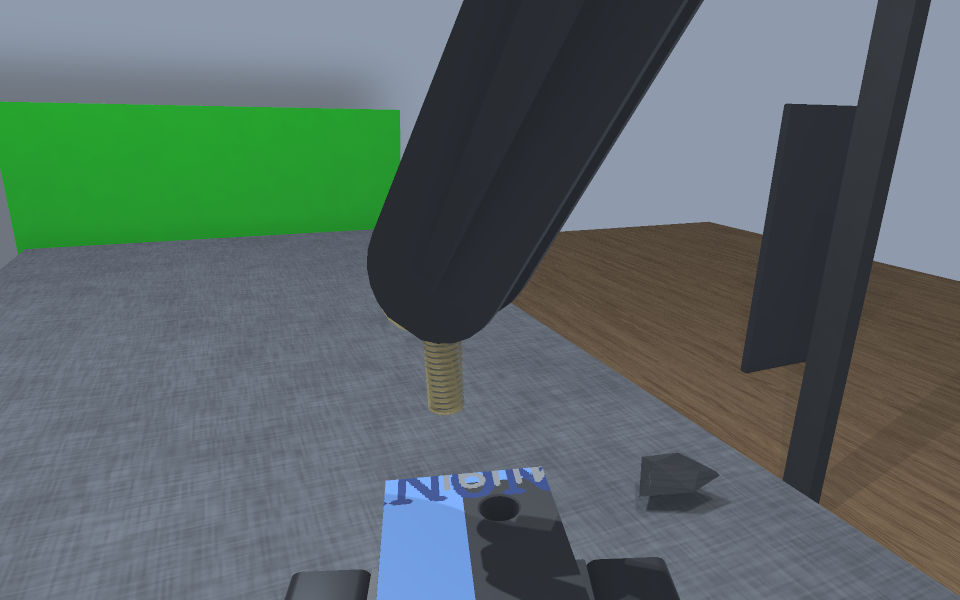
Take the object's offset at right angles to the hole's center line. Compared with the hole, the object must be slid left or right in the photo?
Right
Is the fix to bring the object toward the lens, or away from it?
Toward the lens, 1 mm.
